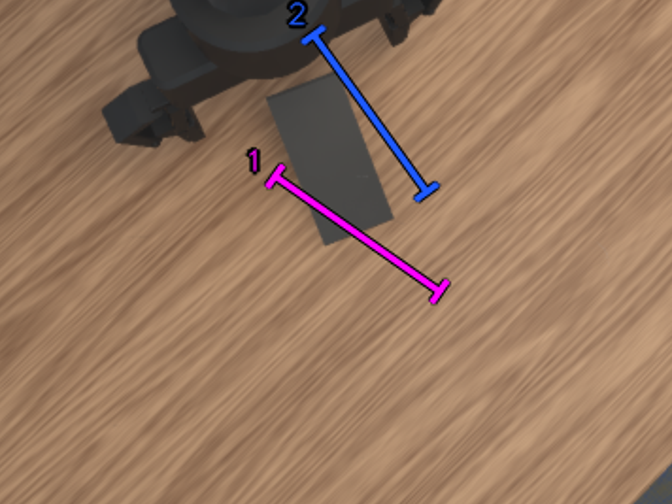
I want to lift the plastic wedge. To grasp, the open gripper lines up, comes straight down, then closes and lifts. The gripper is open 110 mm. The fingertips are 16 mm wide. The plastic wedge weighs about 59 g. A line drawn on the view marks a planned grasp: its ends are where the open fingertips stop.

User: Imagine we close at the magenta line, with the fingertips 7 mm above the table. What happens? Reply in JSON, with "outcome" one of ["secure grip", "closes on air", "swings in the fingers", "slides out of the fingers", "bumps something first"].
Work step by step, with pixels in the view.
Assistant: Open fingertips: [275, 176] and [439, 291]
Way in: clear.
The fingers overlap it by 13 mm from their tips.
They meet a corner or a slope.
That's too steep for friction to hold.
Answer: {"outcome": "slides out of the fingers"}
